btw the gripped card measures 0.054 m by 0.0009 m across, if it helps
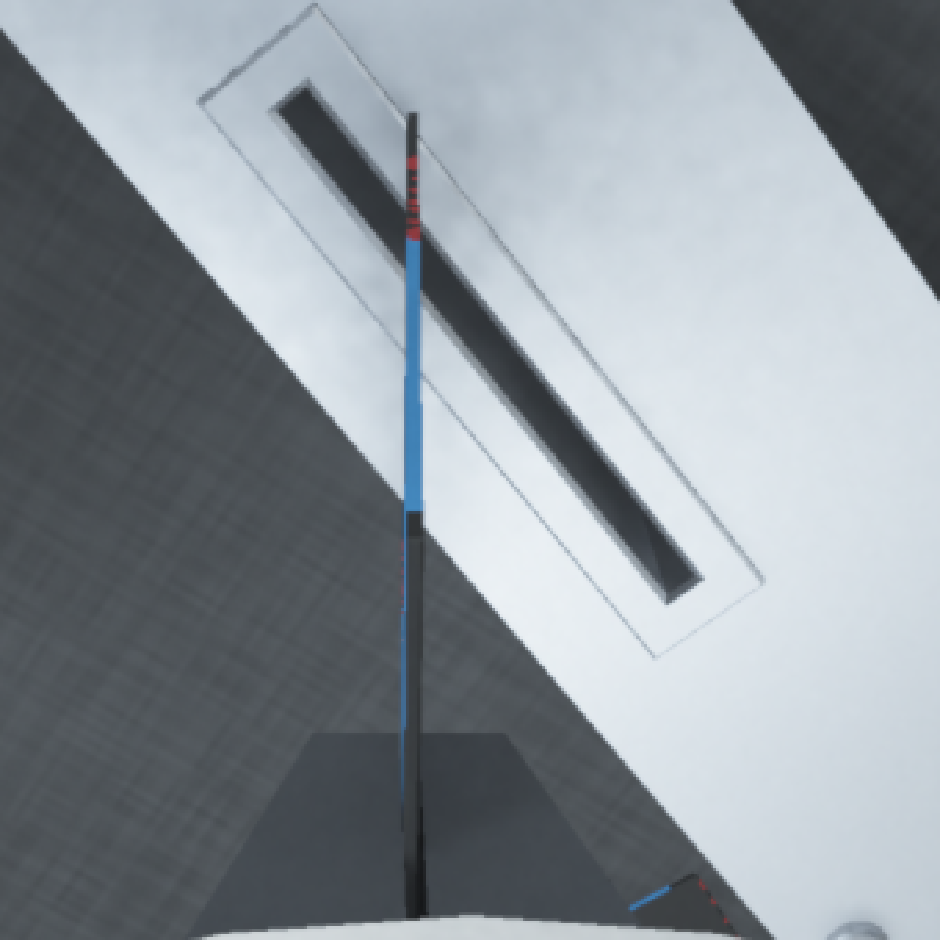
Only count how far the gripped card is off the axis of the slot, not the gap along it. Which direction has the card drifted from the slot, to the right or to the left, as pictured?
It has drifted to the left.

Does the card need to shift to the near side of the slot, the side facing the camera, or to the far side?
near

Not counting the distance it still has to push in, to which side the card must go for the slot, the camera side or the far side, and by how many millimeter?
To the camera side, 4.2 mm.

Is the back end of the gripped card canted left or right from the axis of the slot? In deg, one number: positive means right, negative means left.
-2

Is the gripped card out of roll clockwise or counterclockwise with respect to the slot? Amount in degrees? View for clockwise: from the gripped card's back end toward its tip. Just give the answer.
clockwise, 39 degrees

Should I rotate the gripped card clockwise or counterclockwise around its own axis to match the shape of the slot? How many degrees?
counterclockwise, 39 degrees

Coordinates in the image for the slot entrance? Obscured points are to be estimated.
(497, 358)

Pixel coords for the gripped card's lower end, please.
(408, 425)

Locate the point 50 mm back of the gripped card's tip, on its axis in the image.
(409, 687)

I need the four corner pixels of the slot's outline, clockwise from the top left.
(276, 113), (306, 88), (696, 578), (667, 598)

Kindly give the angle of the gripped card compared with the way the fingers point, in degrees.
2 degrees

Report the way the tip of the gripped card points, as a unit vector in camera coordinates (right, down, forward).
[0.02, -0.52, 0.85]

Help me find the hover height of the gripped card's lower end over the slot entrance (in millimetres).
1.2 mm

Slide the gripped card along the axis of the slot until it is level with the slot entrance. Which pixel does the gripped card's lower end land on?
(408, 420)
